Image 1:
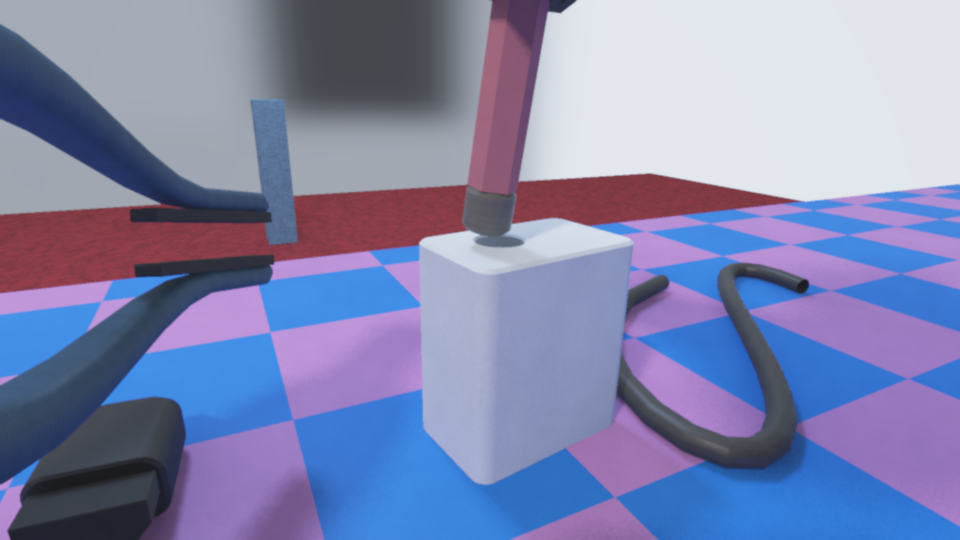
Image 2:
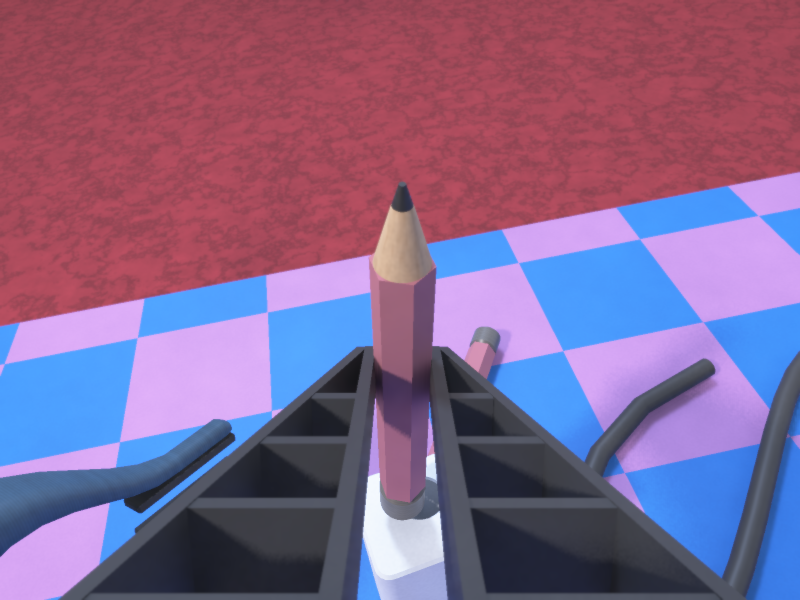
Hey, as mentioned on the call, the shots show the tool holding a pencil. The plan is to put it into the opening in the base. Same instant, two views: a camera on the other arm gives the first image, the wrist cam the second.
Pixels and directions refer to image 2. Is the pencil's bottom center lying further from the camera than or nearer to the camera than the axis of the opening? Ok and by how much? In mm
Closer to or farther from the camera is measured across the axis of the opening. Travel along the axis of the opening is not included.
Nearer, 2 mm

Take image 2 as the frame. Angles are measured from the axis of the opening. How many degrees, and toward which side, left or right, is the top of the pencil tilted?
5 degrees, right

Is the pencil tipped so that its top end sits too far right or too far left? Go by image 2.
right

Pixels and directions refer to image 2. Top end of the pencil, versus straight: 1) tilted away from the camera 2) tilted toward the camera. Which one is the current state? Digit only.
2

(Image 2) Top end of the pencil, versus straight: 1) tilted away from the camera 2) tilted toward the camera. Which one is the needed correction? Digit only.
1

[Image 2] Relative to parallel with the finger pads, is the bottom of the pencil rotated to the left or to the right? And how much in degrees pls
0 degrees
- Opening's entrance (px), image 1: (499,240)
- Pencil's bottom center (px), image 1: (485,229)
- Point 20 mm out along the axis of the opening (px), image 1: (502,147)
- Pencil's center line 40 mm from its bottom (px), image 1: (517,23)
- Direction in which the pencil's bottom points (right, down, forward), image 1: [-0.14, 0.92, 0.37]
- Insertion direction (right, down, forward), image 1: [-0.02, 0.95, 0.32]
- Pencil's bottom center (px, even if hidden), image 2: (402,501)
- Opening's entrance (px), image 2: (420,497)
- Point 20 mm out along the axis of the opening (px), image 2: (413,447)
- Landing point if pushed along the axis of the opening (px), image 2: (403,508)
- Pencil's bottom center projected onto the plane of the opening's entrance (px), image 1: (485,244)

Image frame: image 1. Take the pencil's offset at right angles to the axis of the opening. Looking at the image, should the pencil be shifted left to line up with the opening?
No

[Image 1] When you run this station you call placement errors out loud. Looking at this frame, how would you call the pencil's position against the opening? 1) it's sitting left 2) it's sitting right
1
